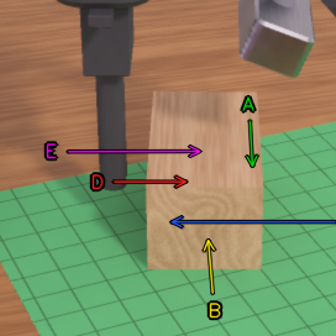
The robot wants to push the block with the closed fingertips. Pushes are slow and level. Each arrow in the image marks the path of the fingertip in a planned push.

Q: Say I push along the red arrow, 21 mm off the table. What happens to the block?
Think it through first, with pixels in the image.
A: The push goes from [113, 181] to [185, 181].
In the image, it goes mostly right.
The center of mass is at [205, 176]. Projected to the push's height, it's at [205, 181].
The push's line passes through the center of mass.
Pushing right, through the center of mass, slides it with almost no turn.
Answer: It slides along with almost no turn.
